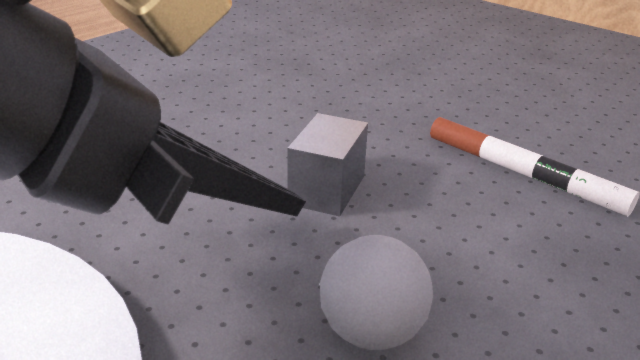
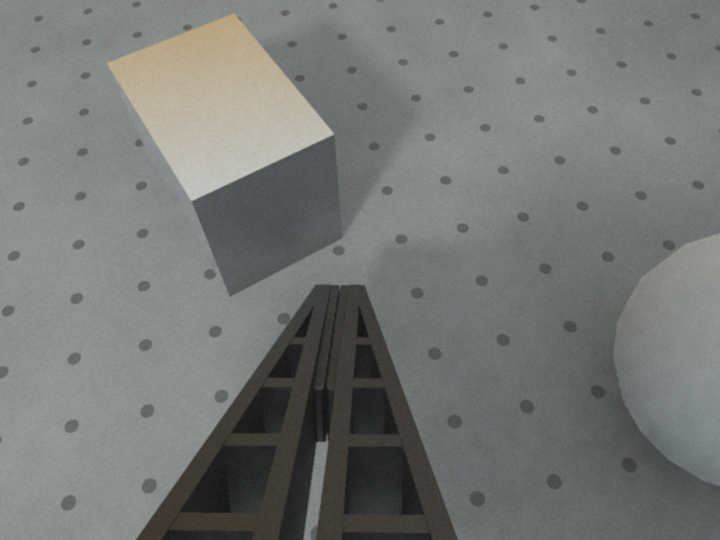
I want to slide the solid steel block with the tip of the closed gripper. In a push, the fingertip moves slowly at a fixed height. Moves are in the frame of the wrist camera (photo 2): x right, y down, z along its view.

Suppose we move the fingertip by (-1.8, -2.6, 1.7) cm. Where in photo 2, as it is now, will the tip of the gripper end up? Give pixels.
(266, 192)

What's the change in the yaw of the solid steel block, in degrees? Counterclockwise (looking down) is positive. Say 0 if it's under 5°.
0

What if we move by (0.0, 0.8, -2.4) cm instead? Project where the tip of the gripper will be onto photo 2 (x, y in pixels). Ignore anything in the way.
(336, 357)

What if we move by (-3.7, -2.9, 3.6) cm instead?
(207, 190)
